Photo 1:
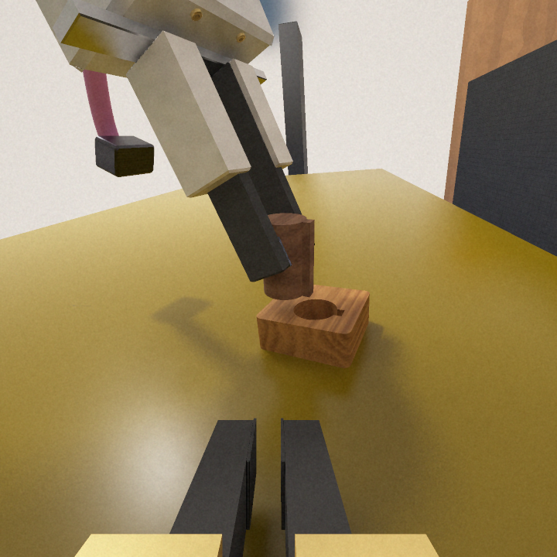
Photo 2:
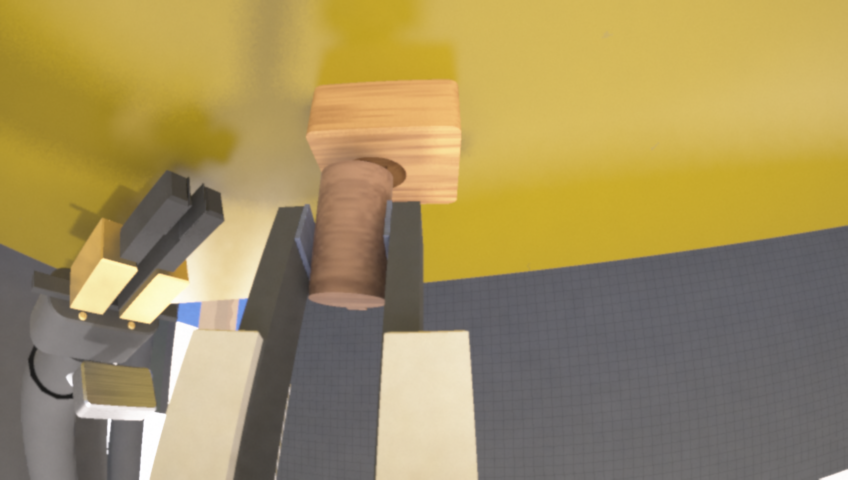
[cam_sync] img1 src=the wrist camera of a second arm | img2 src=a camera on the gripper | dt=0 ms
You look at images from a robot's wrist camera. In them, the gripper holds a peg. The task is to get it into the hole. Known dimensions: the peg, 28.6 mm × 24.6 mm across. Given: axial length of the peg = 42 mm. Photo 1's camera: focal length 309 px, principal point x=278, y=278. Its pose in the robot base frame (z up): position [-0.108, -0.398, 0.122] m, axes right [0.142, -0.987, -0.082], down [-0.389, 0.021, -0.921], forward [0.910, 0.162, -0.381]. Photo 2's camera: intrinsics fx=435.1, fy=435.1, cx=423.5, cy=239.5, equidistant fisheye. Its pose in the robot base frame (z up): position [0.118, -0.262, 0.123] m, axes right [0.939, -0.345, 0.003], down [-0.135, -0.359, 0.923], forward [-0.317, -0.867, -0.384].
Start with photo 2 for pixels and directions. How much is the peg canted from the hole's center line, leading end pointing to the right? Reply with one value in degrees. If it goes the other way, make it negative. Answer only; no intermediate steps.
1

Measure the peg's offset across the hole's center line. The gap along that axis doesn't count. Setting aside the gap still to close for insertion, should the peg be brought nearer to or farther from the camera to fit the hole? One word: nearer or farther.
farther

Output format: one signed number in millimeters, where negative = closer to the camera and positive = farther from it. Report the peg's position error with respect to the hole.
-16

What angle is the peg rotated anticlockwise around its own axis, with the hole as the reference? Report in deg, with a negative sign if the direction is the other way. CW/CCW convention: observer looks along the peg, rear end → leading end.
1

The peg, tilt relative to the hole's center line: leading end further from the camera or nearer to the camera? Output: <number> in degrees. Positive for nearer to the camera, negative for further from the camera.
4

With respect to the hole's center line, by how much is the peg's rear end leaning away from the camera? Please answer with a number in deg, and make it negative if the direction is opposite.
4
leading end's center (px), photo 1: x=285, y=289
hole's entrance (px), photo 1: x=315, y=308
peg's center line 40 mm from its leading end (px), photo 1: x=283, y=222
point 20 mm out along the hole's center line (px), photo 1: x=313, y=277
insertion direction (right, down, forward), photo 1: [0.08, 0.92, 0.38]
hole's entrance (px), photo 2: x=373, y=174
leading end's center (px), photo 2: x=357, y=177
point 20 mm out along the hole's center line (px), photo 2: x=371, y=221
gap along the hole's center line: 11 mm
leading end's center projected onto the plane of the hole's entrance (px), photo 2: x=359, y=150
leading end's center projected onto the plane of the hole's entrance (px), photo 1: x=286, y=307
